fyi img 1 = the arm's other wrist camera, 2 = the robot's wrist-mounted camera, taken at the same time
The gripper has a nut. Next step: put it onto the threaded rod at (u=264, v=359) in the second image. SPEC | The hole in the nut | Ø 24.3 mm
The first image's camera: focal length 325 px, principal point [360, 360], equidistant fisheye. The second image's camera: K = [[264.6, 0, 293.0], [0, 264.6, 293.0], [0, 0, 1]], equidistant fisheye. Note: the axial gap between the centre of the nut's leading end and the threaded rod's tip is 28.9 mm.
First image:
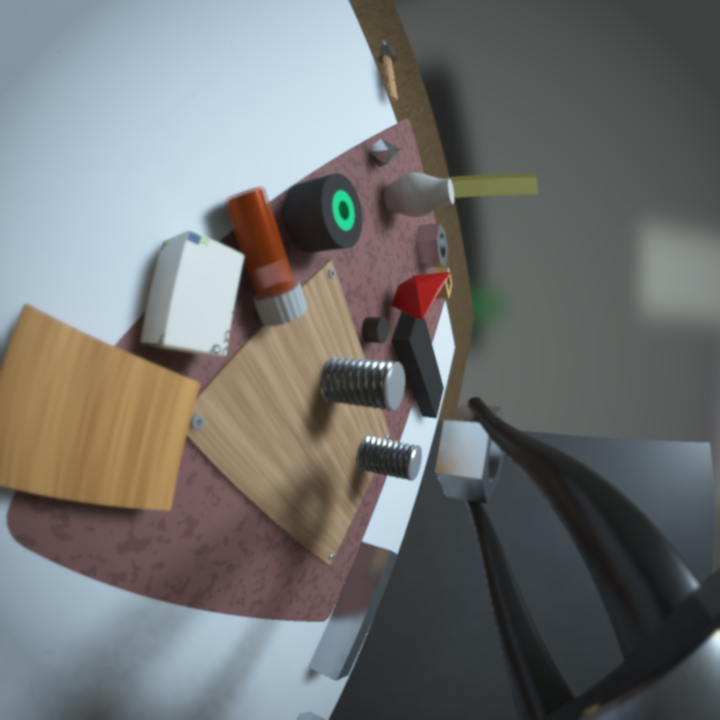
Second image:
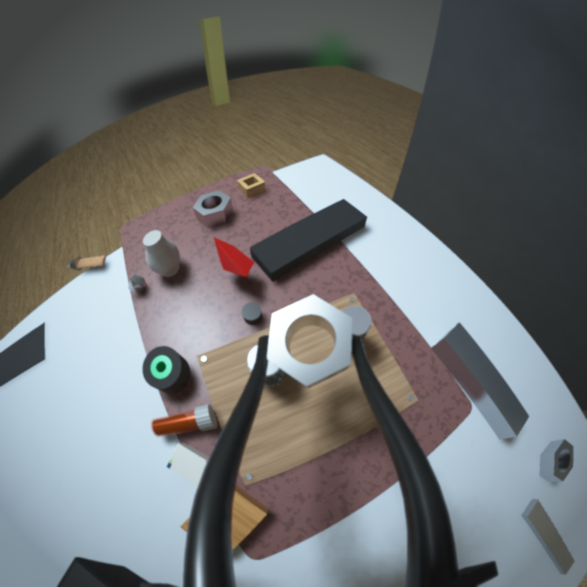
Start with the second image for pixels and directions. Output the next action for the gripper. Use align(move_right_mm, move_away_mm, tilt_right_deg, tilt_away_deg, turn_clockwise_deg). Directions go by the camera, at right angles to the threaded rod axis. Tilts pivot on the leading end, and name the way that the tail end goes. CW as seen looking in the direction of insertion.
align(-28.4, 4.3, 7, 7, 0)
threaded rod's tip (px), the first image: [396, 386]
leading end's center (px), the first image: [453, 450]
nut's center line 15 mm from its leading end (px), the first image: [484, 453]
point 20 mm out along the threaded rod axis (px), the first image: [438, 390]
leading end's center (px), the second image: [312, 347]
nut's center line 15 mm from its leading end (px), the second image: [310, 341]
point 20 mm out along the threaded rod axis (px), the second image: [261, 349]
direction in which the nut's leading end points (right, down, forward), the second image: [0.11, 0.39, 0.91]
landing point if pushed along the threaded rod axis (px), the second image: [309, 362]
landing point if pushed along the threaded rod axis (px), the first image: [397, 441]
